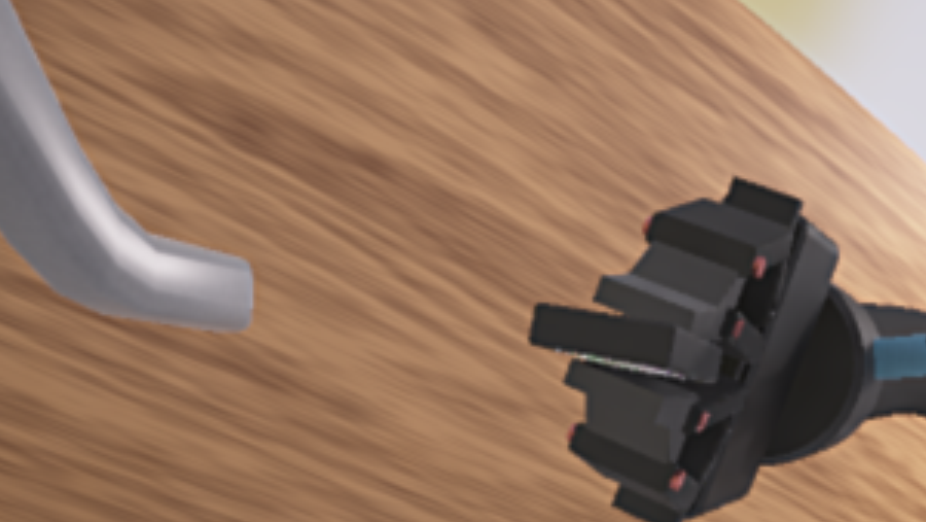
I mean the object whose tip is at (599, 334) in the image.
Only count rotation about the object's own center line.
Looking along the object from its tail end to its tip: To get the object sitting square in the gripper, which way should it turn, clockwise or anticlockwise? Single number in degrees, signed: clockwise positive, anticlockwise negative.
-12
